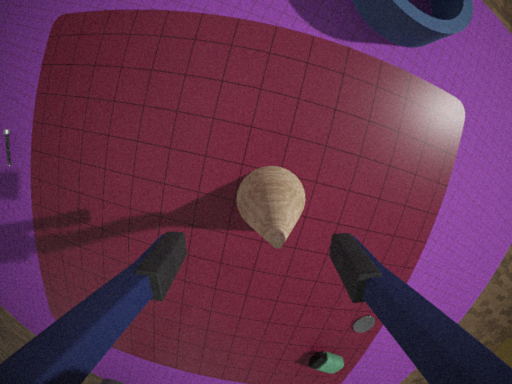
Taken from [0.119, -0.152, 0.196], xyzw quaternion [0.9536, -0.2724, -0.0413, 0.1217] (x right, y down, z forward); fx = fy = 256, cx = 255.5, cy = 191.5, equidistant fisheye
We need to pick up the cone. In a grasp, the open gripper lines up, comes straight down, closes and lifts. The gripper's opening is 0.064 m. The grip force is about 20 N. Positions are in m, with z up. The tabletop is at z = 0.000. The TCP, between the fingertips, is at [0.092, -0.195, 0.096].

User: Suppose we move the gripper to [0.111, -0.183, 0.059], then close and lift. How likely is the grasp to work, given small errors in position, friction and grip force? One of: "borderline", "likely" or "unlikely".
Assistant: unlikely

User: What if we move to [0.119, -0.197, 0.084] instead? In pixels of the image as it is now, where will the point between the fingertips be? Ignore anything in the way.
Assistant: [309, 208]

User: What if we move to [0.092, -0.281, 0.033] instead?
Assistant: [315, 290]

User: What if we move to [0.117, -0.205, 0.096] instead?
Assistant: [320, 234]

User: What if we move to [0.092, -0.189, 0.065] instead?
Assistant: [252, 211]

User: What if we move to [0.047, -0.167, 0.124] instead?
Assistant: [118, 272]

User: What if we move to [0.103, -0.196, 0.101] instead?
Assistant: [283, 240]

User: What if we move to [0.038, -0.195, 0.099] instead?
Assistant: [166, 295]
